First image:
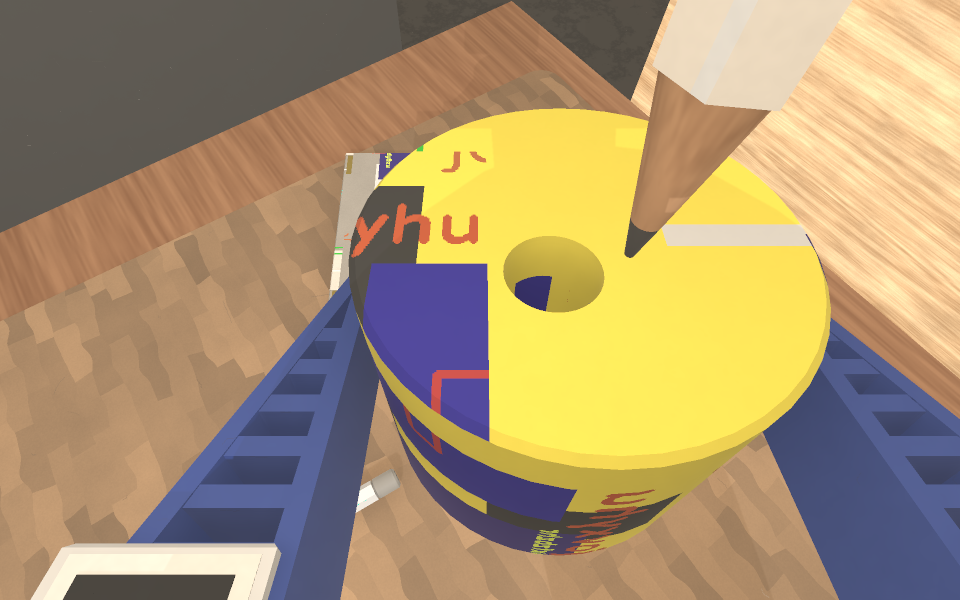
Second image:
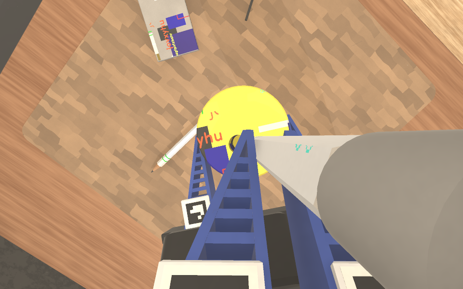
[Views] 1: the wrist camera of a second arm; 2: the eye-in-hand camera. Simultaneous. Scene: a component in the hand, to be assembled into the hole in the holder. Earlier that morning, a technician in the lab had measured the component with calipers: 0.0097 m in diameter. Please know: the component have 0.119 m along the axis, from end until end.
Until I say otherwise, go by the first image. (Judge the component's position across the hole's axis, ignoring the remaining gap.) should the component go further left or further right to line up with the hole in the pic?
further left
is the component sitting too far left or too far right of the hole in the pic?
too far right
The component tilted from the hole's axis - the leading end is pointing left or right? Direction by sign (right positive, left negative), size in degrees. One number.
-5
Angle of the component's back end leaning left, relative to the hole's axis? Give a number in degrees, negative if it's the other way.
-5
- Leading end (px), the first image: (629,254)
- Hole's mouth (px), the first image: (553,271)
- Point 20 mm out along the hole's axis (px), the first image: (586,94)
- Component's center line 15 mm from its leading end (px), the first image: (700,115)
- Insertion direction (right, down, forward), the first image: [0.00, 0.60, 0.80]
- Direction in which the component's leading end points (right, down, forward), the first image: [-0.10, 0.59, 0.80]
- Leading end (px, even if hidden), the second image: (250,144)
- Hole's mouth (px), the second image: (238,144)
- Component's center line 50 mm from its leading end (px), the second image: (264,150)
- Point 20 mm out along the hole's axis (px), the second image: (235,146)
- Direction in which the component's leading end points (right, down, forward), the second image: [-0.01, -0.03, 1.00]
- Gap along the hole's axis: 0.45 cm
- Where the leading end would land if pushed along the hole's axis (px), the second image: (250,144)
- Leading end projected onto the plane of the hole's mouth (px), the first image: (618,283)
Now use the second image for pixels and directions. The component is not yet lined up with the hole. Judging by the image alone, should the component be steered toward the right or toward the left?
Toward the left
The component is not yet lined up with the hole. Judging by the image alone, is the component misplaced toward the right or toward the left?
Toward the right
